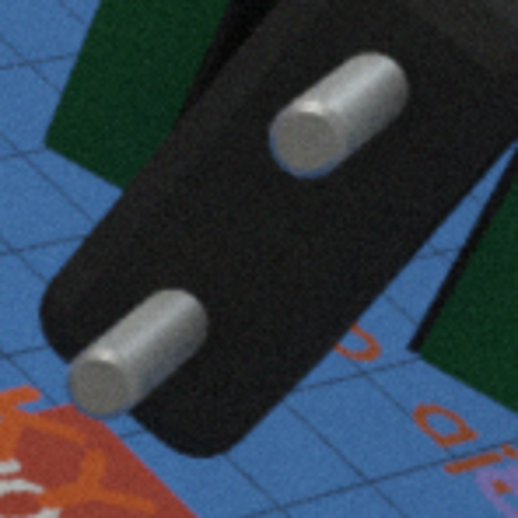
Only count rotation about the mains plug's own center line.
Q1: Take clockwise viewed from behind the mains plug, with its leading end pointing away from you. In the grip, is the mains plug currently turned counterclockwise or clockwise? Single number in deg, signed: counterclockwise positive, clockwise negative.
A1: 10.3
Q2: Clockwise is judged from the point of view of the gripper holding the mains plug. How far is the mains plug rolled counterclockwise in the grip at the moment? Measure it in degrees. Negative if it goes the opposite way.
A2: 10.3
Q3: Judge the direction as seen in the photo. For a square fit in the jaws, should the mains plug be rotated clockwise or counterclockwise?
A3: counterclockwise
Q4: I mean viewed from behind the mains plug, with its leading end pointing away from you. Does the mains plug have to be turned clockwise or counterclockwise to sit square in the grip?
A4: clockwise
